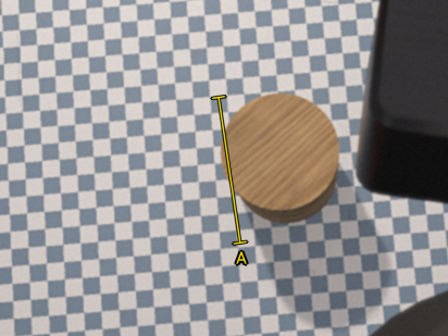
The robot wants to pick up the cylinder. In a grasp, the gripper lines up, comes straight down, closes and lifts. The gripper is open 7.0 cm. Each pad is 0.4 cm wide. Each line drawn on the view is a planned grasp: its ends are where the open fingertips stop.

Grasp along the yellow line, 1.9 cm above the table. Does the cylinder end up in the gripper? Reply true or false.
false
